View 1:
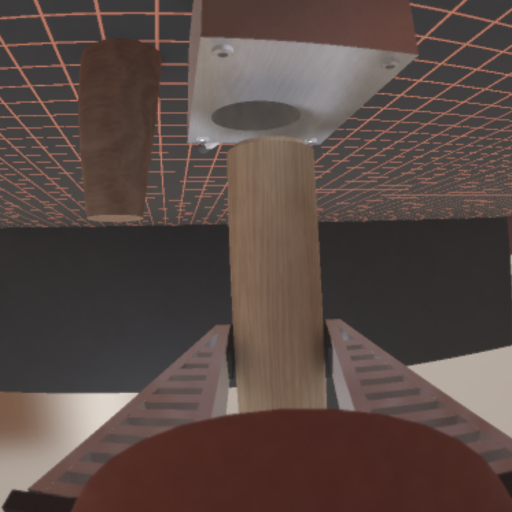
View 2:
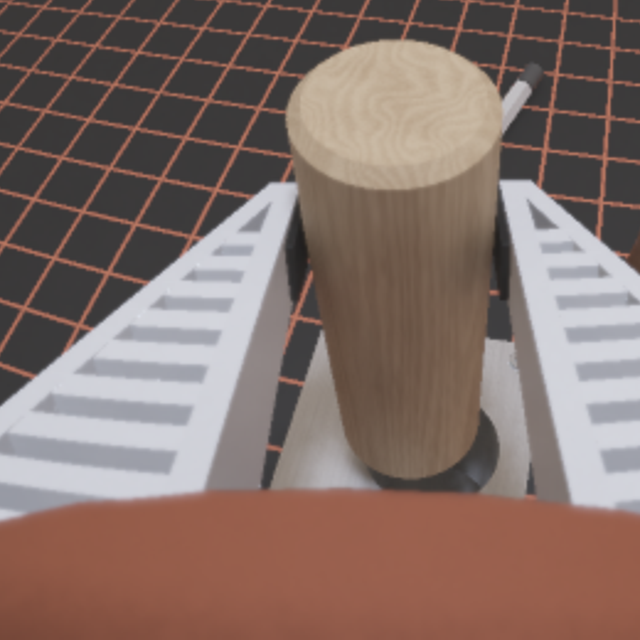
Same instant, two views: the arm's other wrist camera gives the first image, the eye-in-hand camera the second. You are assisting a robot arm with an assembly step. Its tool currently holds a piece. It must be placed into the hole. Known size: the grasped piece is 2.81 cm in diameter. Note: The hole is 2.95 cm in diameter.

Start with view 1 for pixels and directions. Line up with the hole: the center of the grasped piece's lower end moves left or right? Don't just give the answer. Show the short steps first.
Tip at (270, 147), hole at (256, 117)
Gap along the axis ≈ 10.2 mm
Pushed straight in, it lands at (268, 117)
Its miss has a component of 12.8 px right
Scale that way ≈ 3.04 px/mm
Offset = 12.8 / 3.04 = 4.2 mm
So: Left
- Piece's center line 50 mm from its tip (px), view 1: (276, 302)
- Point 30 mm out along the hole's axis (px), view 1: (259, 207)
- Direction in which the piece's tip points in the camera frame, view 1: [-0.05, -0.99, 0.14]
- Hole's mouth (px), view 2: (431, 447)
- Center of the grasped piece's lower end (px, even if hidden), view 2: (410, 421)
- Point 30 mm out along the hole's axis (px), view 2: (429, 380)
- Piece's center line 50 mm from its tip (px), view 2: (402, 284)
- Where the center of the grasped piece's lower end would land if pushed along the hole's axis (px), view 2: (412, 442)
